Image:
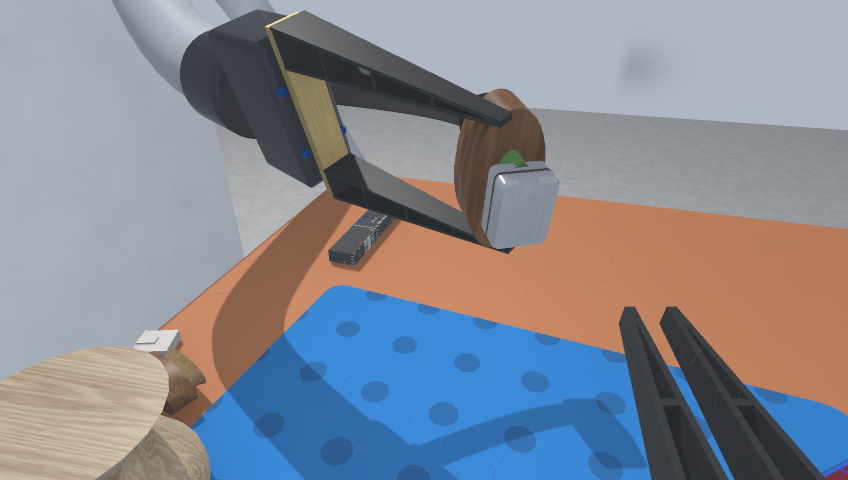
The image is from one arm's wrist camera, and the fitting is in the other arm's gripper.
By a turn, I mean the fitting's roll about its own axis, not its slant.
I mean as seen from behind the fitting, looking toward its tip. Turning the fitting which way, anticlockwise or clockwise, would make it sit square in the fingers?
Clockwise
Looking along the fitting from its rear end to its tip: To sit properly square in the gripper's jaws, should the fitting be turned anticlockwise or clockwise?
Clockwise
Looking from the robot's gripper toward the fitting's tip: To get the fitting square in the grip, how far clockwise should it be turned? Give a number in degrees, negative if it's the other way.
12
